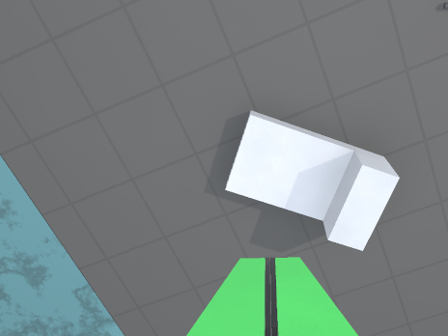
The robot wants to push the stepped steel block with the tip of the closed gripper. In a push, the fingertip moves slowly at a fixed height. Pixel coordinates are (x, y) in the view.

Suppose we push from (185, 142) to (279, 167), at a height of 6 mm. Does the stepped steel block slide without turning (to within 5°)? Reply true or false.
true
